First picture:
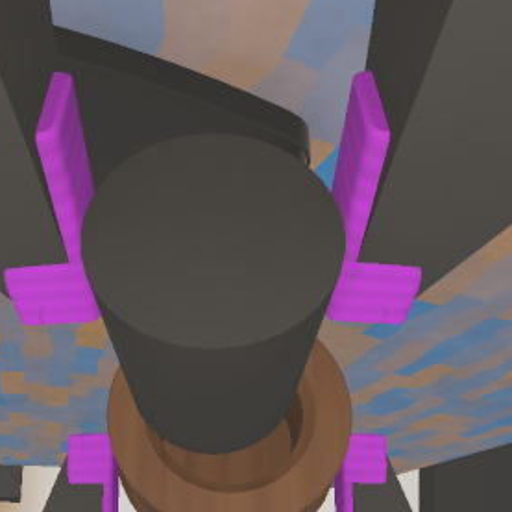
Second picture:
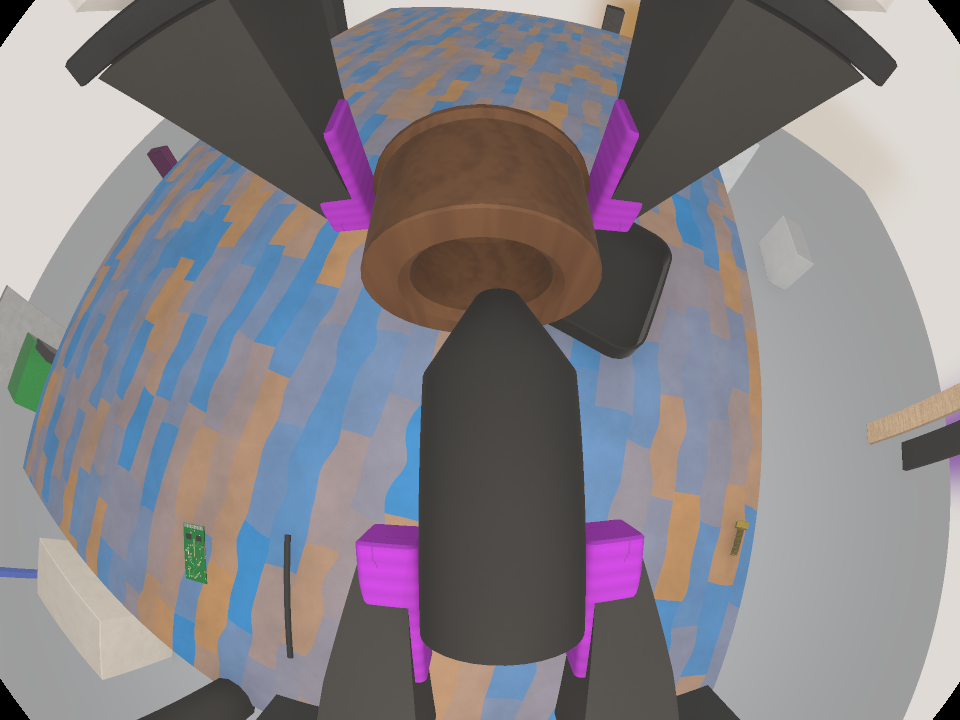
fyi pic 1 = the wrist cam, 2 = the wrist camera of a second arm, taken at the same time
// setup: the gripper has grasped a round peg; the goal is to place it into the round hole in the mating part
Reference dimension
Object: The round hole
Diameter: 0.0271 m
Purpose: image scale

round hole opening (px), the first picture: (230, 409)
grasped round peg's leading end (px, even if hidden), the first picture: (213, 404)
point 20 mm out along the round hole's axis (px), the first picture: (233, 365)
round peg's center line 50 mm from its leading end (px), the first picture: (212, 263)
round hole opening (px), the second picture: (481, 288)
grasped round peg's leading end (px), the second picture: (497, 300)
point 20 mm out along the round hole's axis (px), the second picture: (481, 393)
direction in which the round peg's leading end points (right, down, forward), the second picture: [-0.01, -0.94, 0.35]
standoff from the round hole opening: 3 mm
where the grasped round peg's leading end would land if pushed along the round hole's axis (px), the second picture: (497, 288)
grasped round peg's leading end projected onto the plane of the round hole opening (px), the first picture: (213, 409)
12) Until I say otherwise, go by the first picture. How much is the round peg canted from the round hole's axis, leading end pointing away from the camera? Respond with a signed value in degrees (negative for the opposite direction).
2
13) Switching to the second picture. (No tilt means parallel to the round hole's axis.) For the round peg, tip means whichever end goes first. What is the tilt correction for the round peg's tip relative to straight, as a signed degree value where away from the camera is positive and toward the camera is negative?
-2°
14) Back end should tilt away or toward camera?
away
